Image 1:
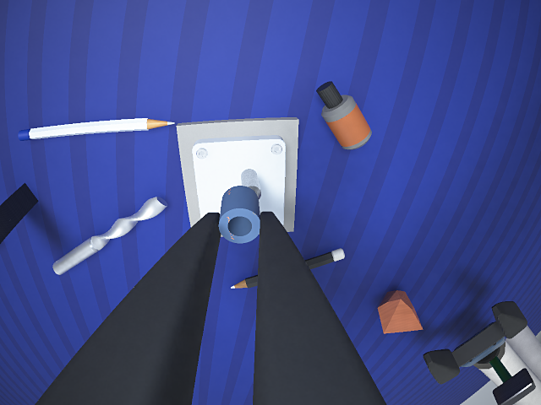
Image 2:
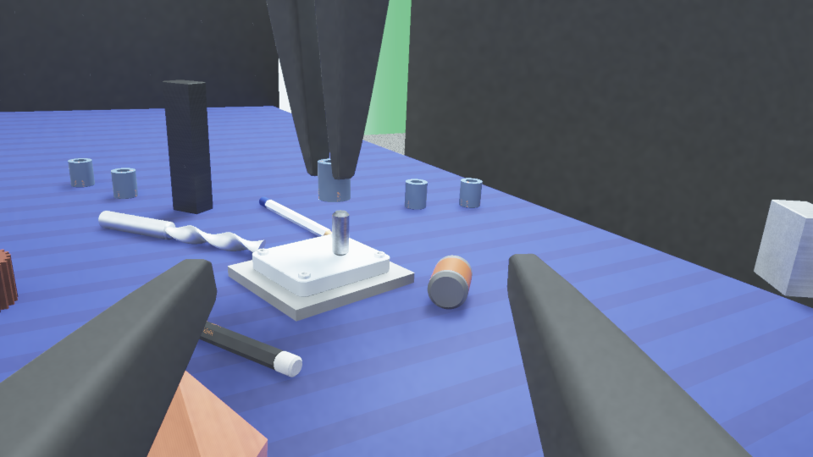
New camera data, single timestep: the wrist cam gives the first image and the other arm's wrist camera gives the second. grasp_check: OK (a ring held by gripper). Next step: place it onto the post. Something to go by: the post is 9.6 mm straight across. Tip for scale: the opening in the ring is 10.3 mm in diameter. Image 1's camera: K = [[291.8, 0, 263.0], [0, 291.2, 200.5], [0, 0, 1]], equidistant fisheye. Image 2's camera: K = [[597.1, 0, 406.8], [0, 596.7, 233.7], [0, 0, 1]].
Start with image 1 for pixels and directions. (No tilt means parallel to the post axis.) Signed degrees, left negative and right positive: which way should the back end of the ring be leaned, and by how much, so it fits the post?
+3°
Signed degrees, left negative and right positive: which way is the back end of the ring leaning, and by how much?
-3°
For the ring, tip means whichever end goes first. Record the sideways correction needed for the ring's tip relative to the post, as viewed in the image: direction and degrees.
Left, 3°
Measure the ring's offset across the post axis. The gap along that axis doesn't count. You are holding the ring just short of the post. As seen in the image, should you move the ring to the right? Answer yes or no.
Yes
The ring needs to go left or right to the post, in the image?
Right
